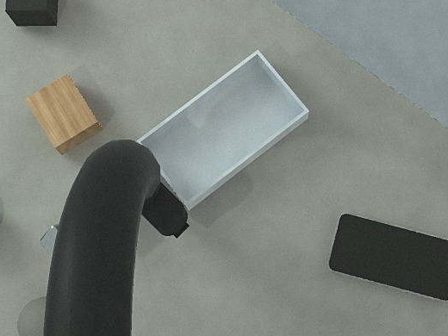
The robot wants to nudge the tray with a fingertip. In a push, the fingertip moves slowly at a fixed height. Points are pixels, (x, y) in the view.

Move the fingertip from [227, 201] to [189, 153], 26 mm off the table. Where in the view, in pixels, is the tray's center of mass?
[223, 131]

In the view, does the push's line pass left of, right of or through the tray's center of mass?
Left of it

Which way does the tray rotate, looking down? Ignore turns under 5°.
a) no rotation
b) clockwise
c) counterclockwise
b
